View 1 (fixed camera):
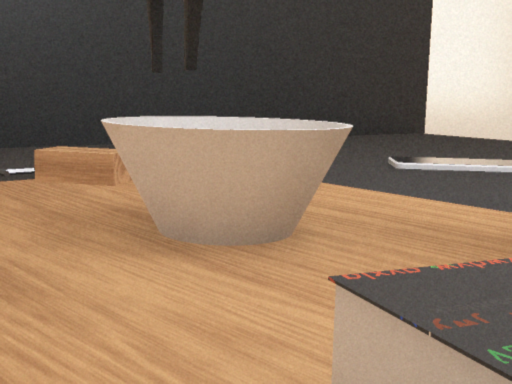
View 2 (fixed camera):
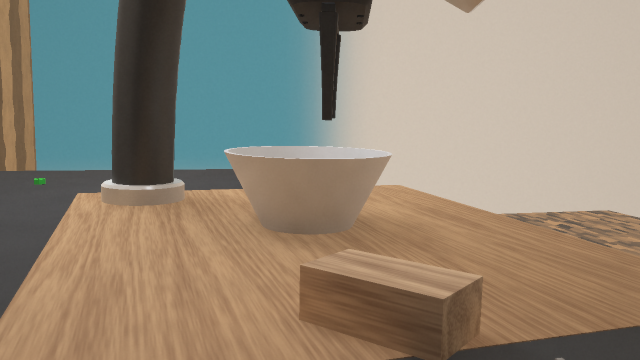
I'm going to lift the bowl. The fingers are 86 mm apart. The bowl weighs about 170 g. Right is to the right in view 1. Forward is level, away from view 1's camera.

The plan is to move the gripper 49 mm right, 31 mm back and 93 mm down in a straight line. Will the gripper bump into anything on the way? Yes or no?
Yes
